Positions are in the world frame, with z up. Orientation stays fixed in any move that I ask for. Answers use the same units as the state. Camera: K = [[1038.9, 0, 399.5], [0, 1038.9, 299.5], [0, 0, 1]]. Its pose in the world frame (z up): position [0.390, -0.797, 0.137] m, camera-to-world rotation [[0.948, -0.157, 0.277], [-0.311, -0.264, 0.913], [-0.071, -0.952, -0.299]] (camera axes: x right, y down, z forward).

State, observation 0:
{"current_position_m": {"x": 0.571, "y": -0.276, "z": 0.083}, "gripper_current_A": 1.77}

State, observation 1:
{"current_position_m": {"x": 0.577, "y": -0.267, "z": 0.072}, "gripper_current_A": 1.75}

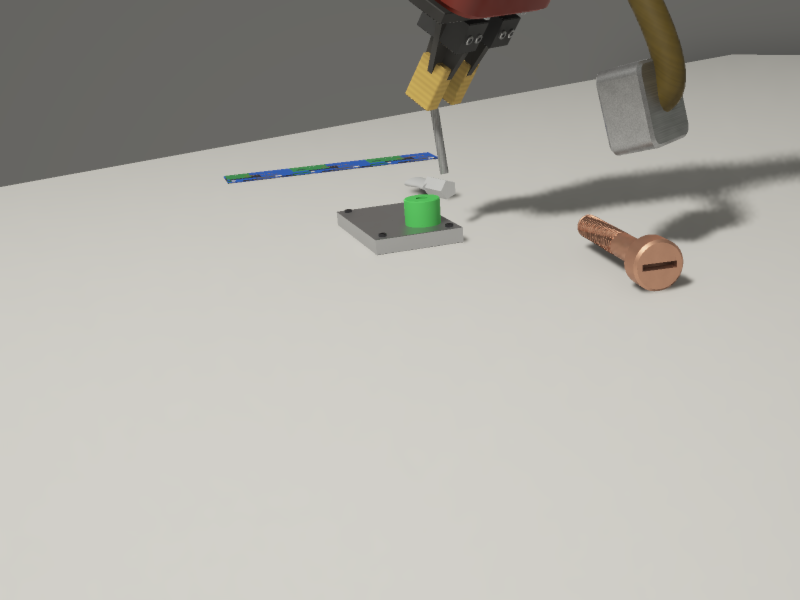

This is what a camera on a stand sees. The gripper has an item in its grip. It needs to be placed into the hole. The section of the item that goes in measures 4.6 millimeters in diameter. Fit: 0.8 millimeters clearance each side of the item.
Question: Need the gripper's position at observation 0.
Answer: {"x": 0.571, "y": -0.276, "z": 0.083}

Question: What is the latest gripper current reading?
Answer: 1.75 A

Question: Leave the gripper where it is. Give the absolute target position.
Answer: {"x": 0.577, "y": -0.267, "z": 0.072}
